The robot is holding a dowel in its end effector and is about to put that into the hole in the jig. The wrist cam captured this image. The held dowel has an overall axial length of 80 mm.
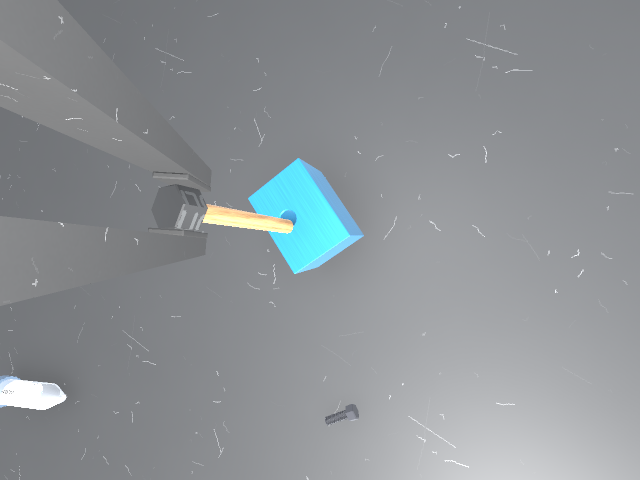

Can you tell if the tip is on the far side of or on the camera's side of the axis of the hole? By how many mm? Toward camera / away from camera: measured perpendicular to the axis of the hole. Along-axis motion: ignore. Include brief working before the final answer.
Tip at [287, 226], hole at [287, 218]
Gap along the axis ≈ 6.6 mm
Pushed straight in, it lands at [291, 226]
Its miss has a component of 4.8 px towards the camera
Scale that way ≈ 1.54 px/mm
Offset = 4.8 / 1.54 = 3.1 mm
So: camera's side, 3.1 mm

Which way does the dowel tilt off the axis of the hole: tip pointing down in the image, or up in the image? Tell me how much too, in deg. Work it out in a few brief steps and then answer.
Tip at [287, 226]
50 mm back along its center line: [225, 216]
If it were straight, that would be at [242, 223]
The difference has a component of 5.2 px up in the image
At about 2.27 px/mm, that's 5.2 / 2.27 = 2.3 mm
Its rear end leans asin(2.3 / 50) = 3° that way, so its tip points down in the image
So: down, 3 degrees

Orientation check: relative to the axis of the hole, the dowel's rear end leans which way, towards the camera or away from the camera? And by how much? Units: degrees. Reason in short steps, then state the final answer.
Tip at [287, 226]
50 mm back along its center line: [225, 216]
If it were straight, that would be at [242, 223]
The difference has a component of 18.6 px away from the camera
At about 1.98 px/mm, that's 18.6 / 1.98 = 9.4 mm
Its rear end leans asin(9.4 / 50) = 11° that way, so its tip points towards the camera
So: away, 11 degrees

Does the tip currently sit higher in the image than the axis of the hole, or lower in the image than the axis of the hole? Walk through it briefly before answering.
Tip at [287, 226], hole at [287, 218]
Gap along the axis ≈ 6.6 mm
Pushed straight in, it lands at [291, 226]
Its miss has a component of 7.6 px down in the image
Scale that way ≈ 1.67 px/mm
Offset = 7.6 / 1.67 = 4.6 mm
So: lower

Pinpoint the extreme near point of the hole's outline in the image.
[295, 219]

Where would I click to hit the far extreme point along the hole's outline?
[279, 218]

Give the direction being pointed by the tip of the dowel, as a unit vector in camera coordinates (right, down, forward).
[0.47, 0.07, 0.88]
